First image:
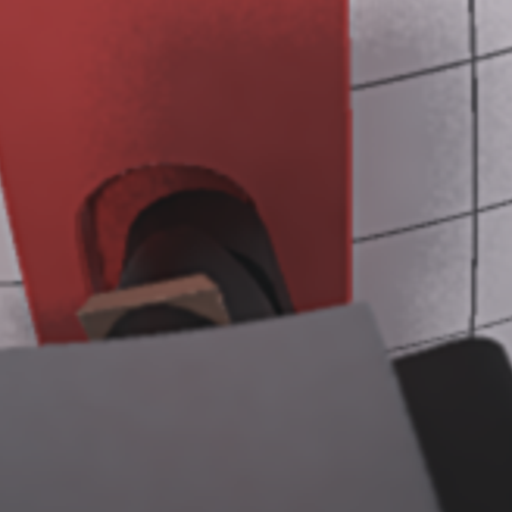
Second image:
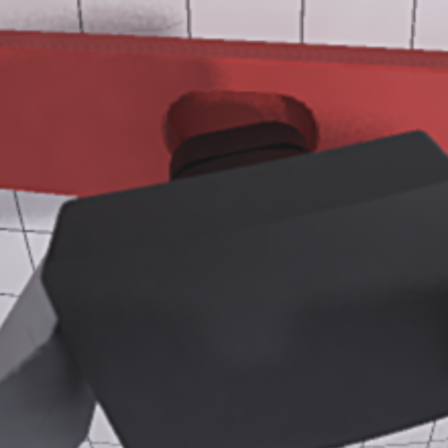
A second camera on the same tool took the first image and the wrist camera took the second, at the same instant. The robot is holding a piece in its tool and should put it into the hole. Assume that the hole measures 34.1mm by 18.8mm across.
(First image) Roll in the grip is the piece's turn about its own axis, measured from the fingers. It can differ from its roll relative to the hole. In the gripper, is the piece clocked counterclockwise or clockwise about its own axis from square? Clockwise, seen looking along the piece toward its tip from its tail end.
Counterclockwise
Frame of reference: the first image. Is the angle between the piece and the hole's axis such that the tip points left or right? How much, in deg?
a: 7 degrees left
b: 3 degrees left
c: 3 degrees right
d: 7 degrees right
c
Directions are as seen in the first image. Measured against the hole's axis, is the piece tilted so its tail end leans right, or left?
Left
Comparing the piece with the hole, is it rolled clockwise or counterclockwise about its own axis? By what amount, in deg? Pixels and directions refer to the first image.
Counterclockwise, 11 degrees
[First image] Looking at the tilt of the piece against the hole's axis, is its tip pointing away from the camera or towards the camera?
Away
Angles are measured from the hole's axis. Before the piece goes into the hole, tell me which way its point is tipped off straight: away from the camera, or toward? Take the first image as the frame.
Away
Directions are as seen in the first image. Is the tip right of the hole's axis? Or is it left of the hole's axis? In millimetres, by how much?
Right, 5 mm
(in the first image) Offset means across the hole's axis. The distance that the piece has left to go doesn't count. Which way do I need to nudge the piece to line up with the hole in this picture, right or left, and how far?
Left, 5 mm
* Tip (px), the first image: (216, 287)
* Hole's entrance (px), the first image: (173, 276)
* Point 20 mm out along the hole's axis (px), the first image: (179, 404)
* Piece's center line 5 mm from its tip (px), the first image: (216, 313)
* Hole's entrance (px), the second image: (240, 133)
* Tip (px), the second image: (237, 157)
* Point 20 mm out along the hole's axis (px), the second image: (235, 180)
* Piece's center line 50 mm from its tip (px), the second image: (272, 303)
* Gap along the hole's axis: 2 mm
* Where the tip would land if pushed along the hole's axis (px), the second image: (238, 151)
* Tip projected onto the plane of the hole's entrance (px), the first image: (214, 274)
